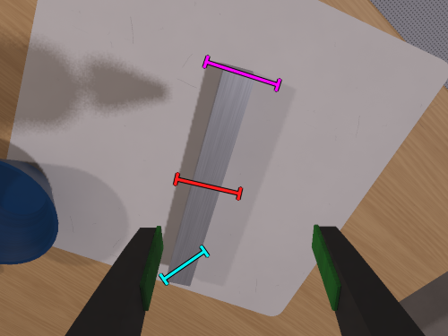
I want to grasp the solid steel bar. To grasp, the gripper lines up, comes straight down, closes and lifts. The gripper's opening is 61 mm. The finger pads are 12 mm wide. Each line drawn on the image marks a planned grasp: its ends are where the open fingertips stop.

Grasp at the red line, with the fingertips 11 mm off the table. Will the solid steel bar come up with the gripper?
Yes
